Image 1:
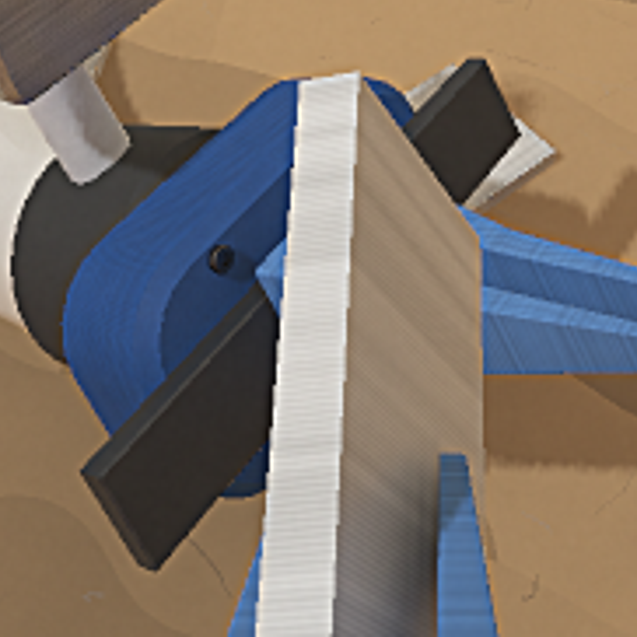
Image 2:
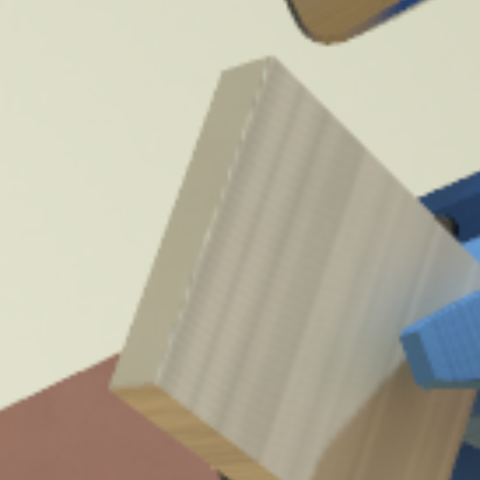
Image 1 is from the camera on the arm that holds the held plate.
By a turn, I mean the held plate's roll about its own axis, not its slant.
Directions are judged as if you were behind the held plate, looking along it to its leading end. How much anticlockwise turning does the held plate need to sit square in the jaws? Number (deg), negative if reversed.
-18
